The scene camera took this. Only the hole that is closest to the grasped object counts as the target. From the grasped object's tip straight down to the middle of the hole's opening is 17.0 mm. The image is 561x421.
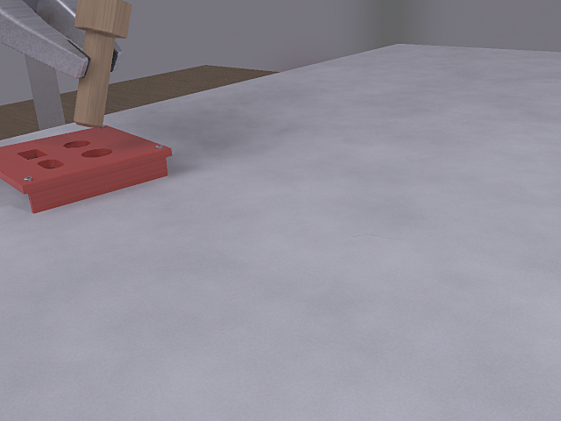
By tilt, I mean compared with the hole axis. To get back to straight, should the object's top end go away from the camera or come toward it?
Toward

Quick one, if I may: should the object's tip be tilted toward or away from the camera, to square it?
Away

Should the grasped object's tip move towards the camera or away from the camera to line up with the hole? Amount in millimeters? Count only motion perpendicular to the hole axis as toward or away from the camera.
Hard to tell from this view: probably between 6.0 mm towards and 4.0 mm away. I'd look again from closer, or from another side.

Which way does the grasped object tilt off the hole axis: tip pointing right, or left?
left

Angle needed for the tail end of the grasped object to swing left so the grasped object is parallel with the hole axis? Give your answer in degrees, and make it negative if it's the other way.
17

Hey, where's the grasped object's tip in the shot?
(87, 126)

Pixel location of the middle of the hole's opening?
(96, 153)

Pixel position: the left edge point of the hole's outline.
(81, 154)

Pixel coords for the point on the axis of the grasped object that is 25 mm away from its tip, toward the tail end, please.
(93, 85)

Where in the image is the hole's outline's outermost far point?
(96, 149)

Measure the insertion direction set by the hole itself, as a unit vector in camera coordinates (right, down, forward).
[0.03, 0.92, 0.39]

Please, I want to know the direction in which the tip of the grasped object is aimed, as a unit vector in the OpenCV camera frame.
[-0.19, 0.97, 0.15]

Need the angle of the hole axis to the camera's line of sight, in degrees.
74

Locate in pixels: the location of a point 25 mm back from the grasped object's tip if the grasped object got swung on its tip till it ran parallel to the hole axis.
(81, 85)

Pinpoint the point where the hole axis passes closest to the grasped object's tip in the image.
(92, 126)

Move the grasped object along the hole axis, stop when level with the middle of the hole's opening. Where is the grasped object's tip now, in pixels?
(92, 152)
